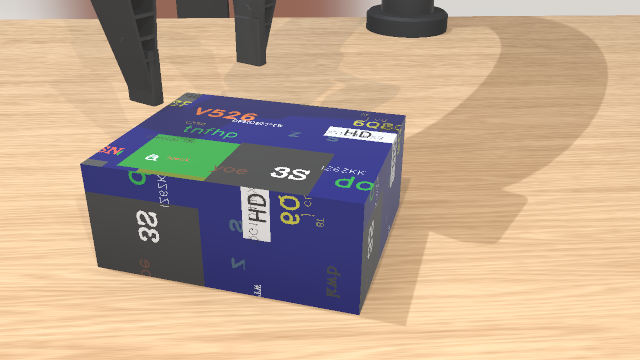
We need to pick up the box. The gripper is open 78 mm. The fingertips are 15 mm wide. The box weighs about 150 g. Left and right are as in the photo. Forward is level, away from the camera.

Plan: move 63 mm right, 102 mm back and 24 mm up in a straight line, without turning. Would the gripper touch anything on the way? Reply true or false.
false
